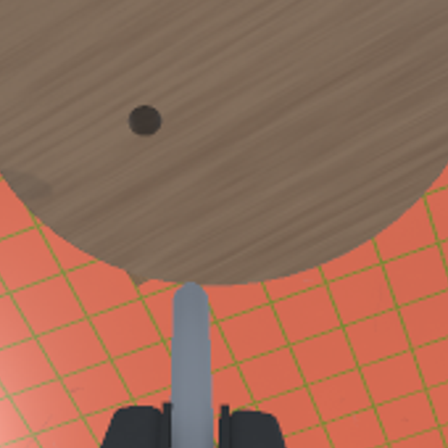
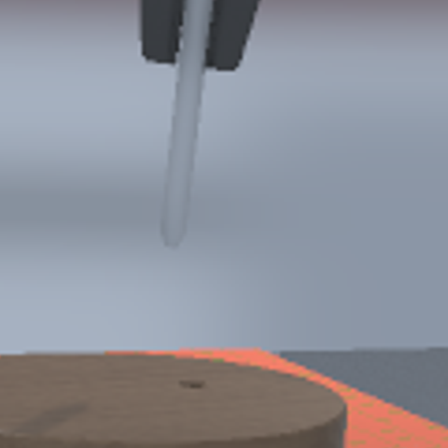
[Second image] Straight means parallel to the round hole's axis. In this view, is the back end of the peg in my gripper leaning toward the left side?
No
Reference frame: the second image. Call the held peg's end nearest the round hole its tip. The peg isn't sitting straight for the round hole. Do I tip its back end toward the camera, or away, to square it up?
Away
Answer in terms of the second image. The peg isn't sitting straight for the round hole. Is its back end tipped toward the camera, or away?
Toward
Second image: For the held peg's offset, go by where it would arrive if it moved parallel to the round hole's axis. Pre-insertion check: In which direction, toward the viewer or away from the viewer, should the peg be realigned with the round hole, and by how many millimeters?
Toward the viewer, 15.6 mm
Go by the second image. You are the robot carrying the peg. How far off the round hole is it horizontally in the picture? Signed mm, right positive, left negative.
-5.3 mm
